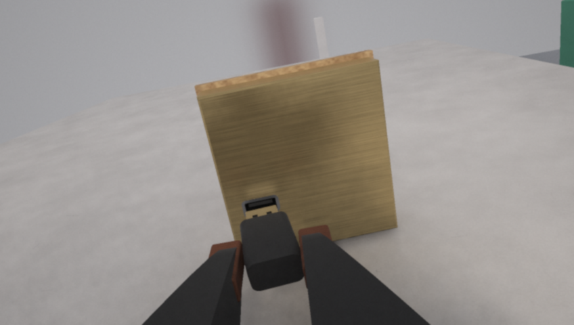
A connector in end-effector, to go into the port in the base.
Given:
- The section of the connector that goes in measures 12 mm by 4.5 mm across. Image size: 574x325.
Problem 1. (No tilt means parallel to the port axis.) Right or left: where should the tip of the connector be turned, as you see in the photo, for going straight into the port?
right
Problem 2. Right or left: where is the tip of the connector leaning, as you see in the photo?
left
